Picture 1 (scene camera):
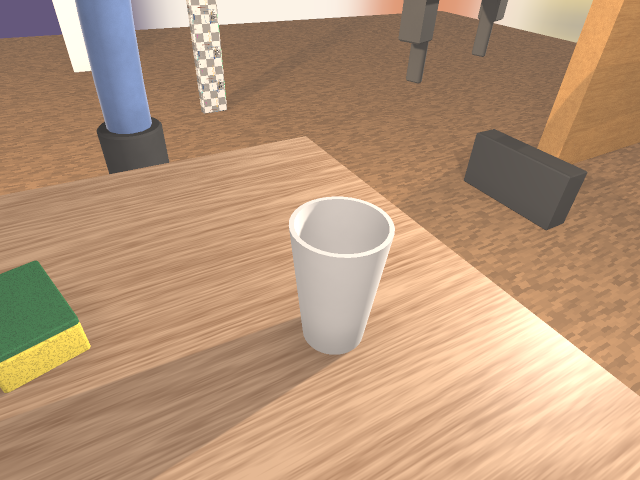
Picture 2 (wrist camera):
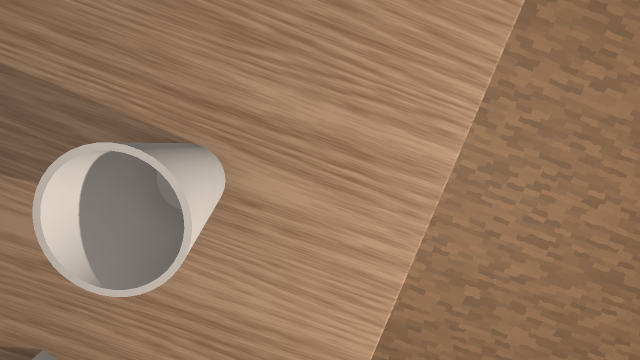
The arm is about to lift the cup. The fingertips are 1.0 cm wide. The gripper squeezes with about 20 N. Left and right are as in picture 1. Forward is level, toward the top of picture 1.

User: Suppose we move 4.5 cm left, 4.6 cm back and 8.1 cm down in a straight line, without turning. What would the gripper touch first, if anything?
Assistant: Nothing
